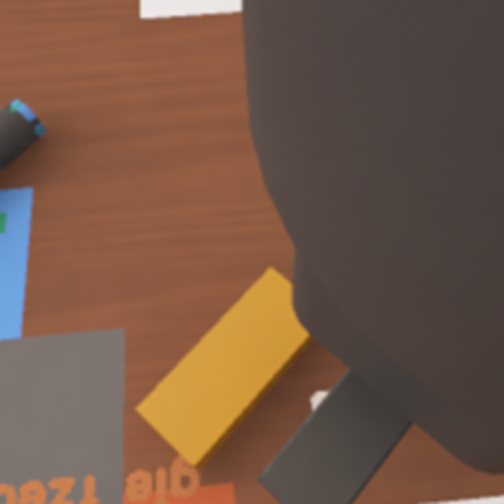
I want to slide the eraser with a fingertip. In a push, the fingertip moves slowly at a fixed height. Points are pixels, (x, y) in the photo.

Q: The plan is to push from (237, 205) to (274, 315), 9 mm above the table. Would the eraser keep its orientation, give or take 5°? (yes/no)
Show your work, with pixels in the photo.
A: In the photo, it goes mostly down.
The center of mass is at (236, 364).
The push's line passes right of the center of mass.
Pushing down, right of the center of mass, turns it clockwise.
Answer: no
